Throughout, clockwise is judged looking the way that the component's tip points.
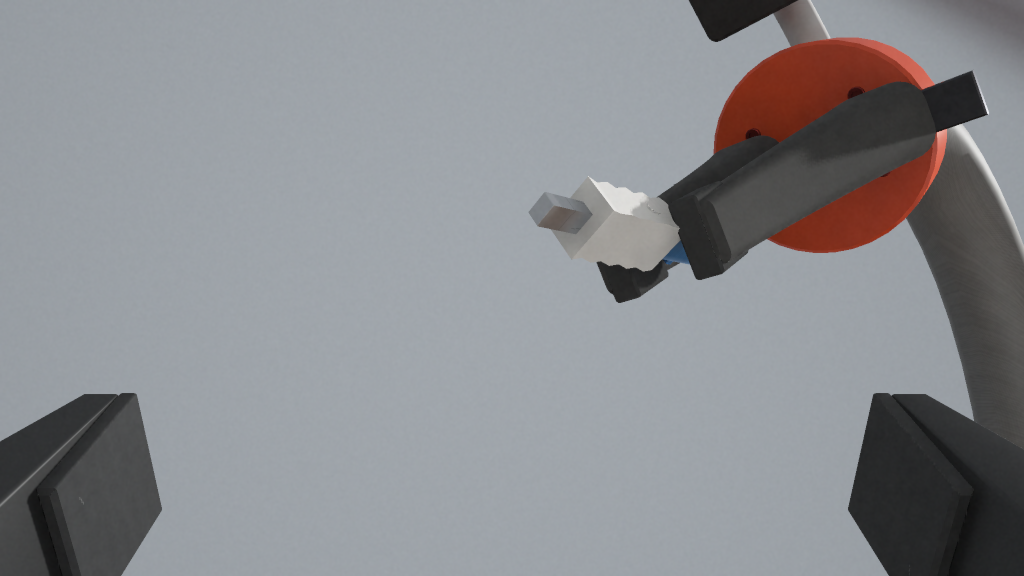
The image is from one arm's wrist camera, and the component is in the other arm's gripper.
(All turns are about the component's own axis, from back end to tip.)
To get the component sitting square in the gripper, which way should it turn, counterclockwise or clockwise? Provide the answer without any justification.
Counterclockwise
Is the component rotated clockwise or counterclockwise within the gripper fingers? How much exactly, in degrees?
28° clockwise
